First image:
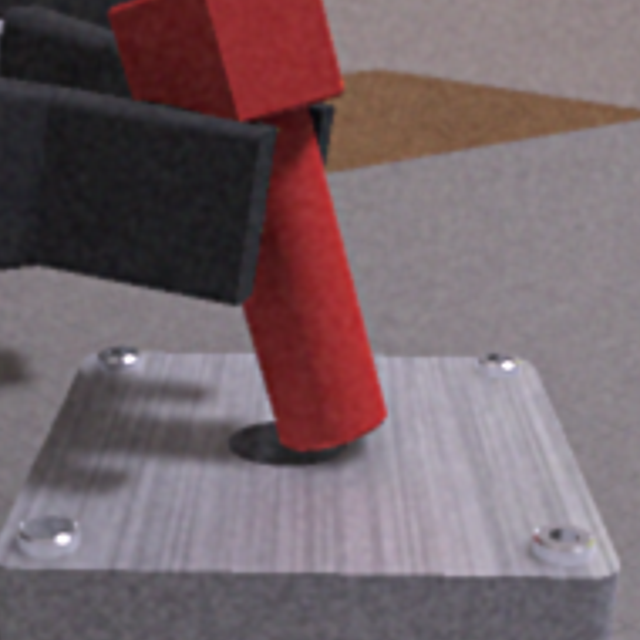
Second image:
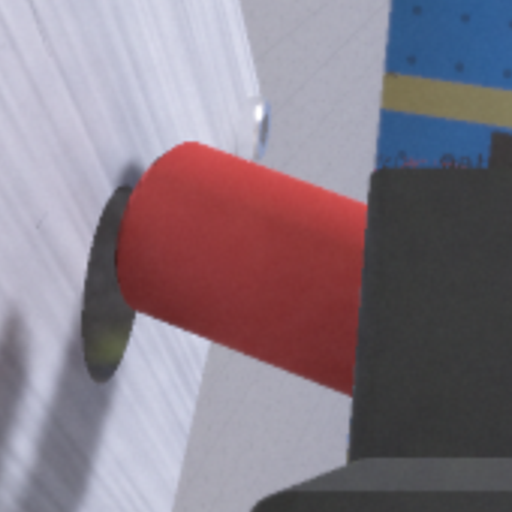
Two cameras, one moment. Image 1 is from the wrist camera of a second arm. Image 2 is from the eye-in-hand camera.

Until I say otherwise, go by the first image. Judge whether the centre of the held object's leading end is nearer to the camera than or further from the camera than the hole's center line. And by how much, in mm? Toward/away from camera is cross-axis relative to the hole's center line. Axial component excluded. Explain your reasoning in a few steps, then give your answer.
The first image: tip at [335, 432], hole at [286, 442]
The second image: tip at [161, 224], hole at [114, 285]
Let g be the gap along the axis, d the offset away from the first image's camera, and s the offset to the right in the first image
s ≈ 5.9 mm
In the first image it looks 1.3 mm out along the axis: 0.92 g + 0.39 d - 0.01 s = 1.3
In the second image it looks 2.8 mm out along the axis: 0.96 g - 0.25 d + 0.1 s = 2.8
Solving: g = 2.0 mm, d = -1.2 mm
Answer: Nearer, 1.2 mm
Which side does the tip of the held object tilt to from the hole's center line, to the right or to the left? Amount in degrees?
Right, 16°
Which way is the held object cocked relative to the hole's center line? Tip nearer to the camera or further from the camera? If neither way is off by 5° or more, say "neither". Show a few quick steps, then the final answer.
If it were straight, the held object would be seen about 68° from end-on
It's seen about 76° from end-on
Its rear end leans 76 - 68 = 8° further from the camera, so its tip points nearer to the camera
Answer: Nearer
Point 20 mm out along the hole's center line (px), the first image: [288, 283]
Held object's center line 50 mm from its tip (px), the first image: [220, 10]
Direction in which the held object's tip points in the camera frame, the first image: [0.26, 0.93, 0.27]
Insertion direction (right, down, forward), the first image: [-0.01, 0.91, 0.41]
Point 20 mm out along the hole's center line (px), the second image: [387, 326]
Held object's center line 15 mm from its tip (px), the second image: [339, 293]
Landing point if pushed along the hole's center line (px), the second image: [135, 220]
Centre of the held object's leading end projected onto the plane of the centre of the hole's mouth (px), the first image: [335, 447]
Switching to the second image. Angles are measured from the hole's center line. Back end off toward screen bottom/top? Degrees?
Toward screen bottom, 12°
